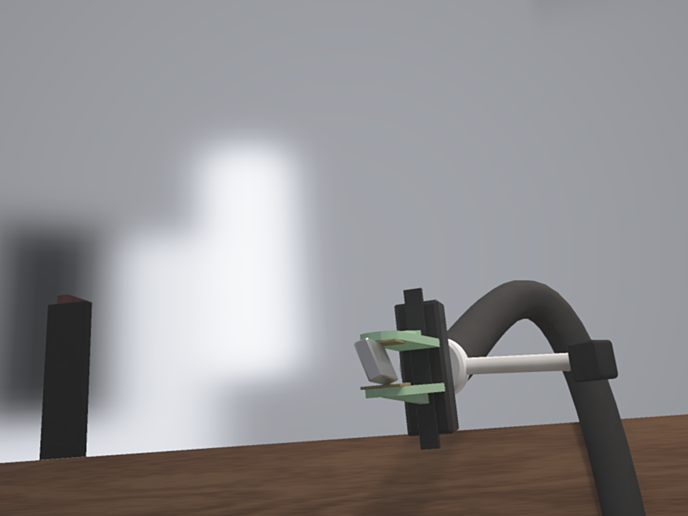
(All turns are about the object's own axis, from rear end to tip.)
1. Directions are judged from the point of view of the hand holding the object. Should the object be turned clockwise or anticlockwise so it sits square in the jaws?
Anticlockwise
